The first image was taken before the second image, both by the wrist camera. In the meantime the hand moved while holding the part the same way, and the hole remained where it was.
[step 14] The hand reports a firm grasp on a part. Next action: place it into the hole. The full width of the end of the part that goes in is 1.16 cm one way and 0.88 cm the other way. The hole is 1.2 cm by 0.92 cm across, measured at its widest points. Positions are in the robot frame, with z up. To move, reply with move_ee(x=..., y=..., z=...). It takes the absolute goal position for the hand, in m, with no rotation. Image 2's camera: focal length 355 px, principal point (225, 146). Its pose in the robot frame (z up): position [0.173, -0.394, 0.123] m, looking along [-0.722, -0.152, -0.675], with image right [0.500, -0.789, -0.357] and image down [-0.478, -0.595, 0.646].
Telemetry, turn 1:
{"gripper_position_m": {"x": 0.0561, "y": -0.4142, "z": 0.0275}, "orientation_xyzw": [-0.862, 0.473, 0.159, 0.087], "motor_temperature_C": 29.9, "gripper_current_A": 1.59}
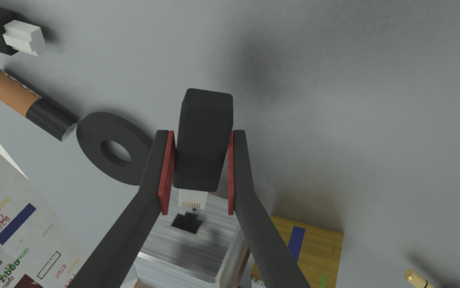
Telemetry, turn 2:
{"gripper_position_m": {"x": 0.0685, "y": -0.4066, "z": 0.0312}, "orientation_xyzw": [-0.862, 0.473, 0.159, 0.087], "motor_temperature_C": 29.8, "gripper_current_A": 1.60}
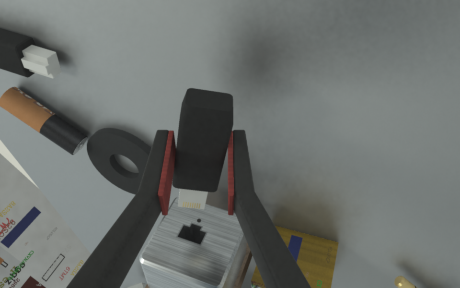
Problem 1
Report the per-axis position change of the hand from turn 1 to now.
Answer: {"x": 0.0124, "y": 0.0076, "z": 0.0037}
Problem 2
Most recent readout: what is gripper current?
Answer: 1.60 A
